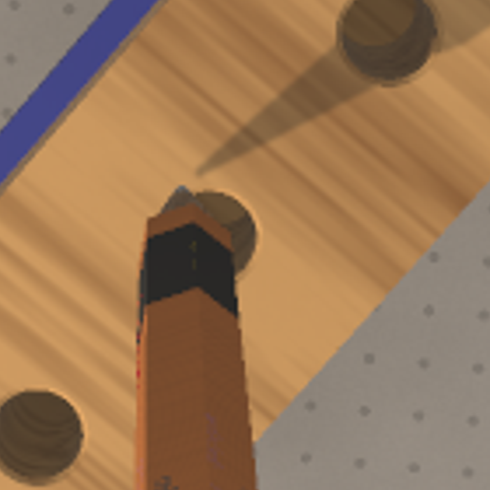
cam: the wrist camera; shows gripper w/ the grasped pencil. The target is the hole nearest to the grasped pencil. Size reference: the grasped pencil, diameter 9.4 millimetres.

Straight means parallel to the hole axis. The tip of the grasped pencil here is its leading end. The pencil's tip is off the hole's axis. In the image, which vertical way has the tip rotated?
Up
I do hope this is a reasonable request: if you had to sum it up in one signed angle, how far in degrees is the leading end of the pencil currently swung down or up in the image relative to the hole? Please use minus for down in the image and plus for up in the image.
+9°
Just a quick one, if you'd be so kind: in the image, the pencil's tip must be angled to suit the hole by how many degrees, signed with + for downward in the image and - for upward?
+9°
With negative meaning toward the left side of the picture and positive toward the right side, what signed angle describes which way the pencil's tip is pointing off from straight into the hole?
-3°
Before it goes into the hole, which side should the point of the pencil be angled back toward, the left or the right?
It should be angled back toward the right.
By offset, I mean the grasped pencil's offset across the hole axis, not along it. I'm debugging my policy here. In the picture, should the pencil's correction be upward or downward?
Downward
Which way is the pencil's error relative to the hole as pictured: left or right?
Left
